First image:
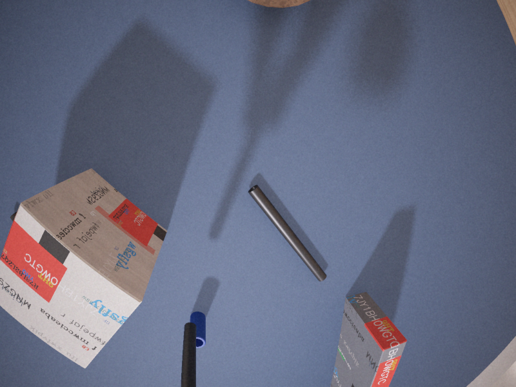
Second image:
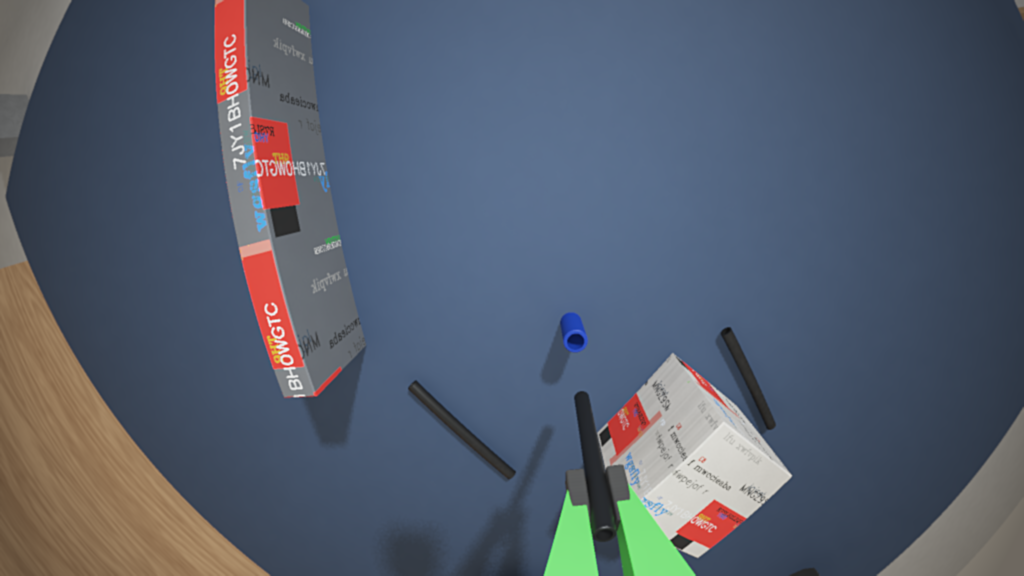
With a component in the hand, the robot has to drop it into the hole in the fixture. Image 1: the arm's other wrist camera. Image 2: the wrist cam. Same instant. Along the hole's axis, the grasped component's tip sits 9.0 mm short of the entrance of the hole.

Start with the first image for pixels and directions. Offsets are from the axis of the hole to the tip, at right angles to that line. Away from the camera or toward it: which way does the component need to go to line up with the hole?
away
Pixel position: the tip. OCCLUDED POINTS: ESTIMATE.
(190,326)
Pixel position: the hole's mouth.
(197,342)
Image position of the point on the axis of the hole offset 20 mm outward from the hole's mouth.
(196,367)
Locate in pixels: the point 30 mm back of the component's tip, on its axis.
(188,369)
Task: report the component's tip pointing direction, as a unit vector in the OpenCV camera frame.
[-0.17, -0.26, 0.95]
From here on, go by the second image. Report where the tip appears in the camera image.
(581,397)
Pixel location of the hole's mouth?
(575,341)
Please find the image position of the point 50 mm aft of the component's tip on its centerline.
(594,473)
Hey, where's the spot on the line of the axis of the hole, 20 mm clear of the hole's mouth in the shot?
(580,361)
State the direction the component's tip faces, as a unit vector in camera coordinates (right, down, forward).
[0.06, -0.25, 0.97]
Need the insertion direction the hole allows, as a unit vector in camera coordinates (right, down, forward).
[0.05, -0.25, 0.97]
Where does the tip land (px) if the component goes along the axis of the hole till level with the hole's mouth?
(579,387)
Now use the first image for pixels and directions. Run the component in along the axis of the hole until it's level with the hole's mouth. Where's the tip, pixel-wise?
(191,316)
